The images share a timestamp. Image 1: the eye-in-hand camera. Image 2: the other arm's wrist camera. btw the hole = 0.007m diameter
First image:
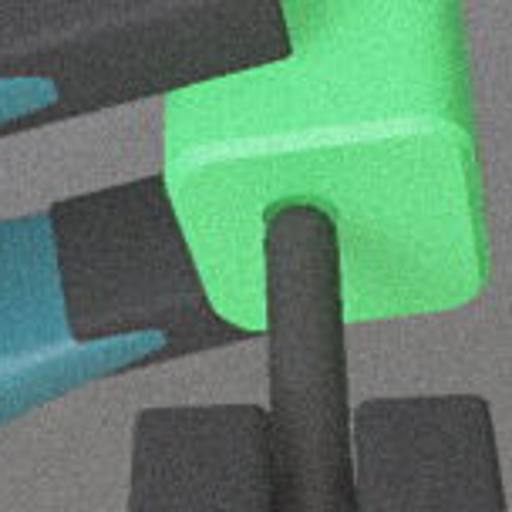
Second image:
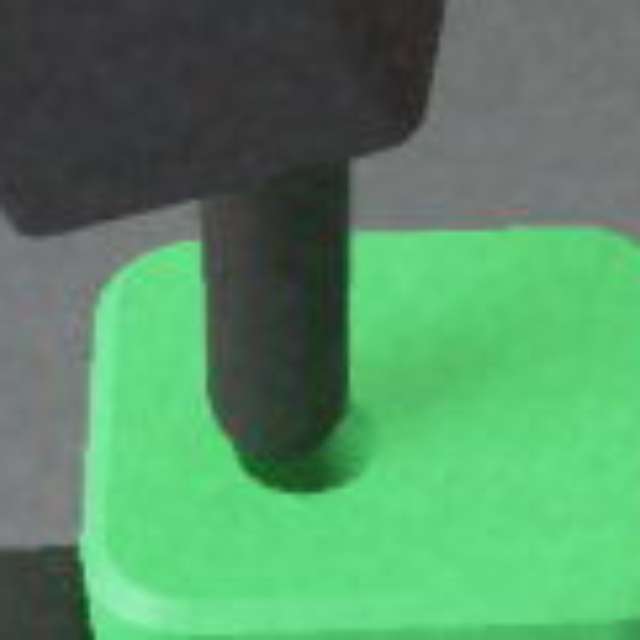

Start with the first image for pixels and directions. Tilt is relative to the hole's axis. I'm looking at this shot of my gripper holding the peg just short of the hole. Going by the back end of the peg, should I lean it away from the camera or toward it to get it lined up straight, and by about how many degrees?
Toward the camera, 2°
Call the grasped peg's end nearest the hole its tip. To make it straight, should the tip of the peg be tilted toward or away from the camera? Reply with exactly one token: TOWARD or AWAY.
AWAY
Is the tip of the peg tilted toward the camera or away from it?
toward
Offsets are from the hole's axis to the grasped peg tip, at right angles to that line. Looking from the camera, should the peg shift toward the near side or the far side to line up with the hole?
Far side
